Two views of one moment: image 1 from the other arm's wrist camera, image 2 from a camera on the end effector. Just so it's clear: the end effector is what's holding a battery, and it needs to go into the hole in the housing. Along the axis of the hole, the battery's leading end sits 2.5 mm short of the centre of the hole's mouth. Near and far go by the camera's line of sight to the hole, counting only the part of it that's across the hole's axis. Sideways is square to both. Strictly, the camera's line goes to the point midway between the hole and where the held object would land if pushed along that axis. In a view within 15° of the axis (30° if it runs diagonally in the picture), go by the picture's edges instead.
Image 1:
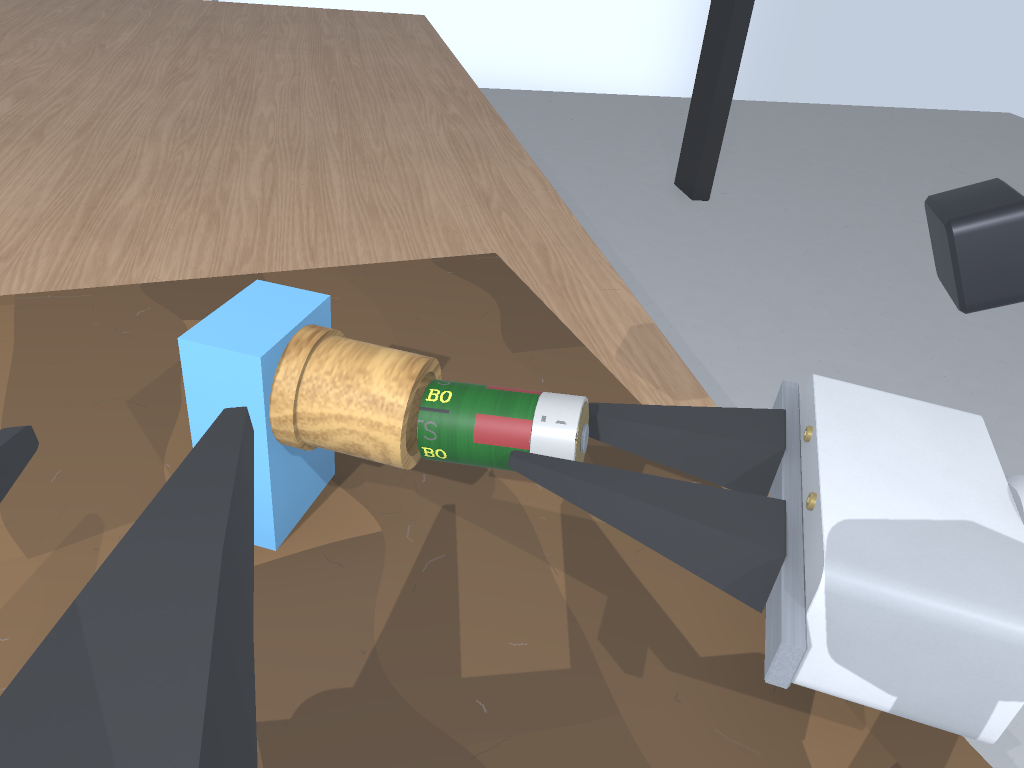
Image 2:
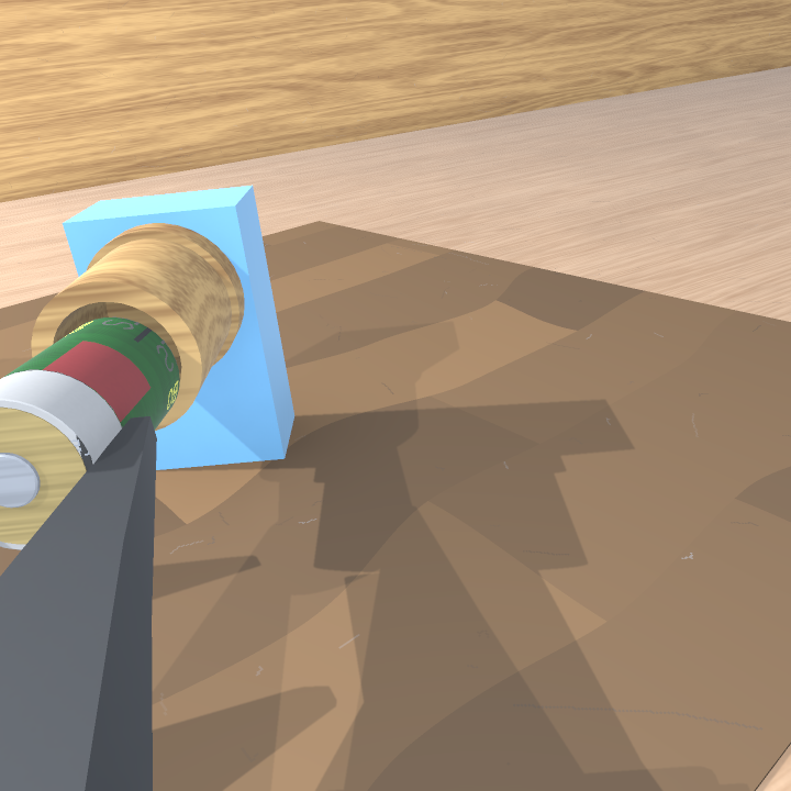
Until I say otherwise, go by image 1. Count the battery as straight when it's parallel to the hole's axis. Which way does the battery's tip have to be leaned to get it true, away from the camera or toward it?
Toward

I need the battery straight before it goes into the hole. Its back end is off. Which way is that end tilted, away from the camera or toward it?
Toward the camera.

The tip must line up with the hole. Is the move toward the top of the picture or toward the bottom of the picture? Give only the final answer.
up

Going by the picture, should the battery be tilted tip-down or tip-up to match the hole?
tip-up

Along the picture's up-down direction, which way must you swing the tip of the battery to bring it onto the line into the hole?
Upward

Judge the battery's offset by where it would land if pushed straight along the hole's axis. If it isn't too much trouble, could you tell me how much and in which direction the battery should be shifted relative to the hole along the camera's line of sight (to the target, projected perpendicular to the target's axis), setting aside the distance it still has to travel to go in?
1.9 mm toward the camera

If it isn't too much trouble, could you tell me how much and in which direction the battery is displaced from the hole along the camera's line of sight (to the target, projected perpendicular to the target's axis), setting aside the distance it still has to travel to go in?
1.9 mm away from the camera
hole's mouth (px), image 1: (421, 413)
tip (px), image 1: (429, 419)
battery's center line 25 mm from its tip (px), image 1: (504, 428)
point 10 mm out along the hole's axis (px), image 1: (451, 420)
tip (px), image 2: (120, 374)
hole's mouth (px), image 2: (117, 361)
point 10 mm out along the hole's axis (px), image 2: (101, 381)
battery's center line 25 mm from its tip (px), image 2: (75, 417)
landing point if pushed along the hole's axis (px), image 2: (123, 369)
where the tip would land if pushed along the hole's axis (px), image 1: (422, 417)

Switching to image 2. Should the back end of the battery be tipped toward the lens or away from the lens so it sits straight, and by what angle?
Away from the lens, 5.4°
